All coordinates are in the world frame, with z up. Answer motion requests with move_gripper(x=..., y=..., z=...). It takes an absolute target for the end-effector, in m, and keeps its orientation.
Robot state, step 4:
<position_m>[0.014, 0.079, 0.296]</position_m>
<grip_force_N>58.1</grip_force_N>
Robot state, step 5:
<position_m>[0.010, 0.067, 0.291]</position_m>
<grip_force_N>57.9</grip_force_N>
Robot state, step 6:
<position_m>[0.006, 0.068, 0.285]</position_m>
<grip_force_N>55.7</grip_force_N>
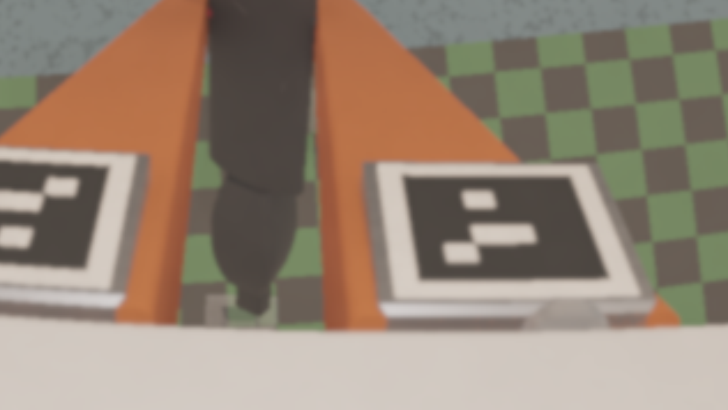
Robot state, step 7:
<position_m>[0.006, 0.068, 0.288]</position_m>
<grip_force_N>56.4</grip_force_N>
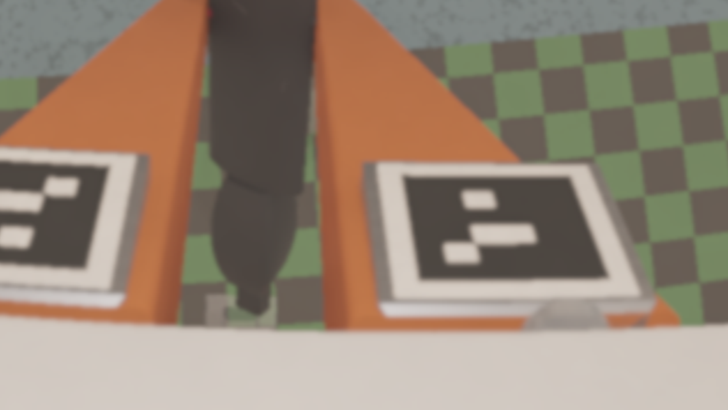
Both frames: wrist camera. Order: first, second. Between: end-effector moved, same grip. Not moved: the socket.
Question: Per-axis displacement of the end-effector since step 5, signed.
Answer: [-0.004, 0.001, -0.003]

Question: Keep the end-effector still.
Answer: move_gripper(x=0.006, y=0.068, z=0.288)
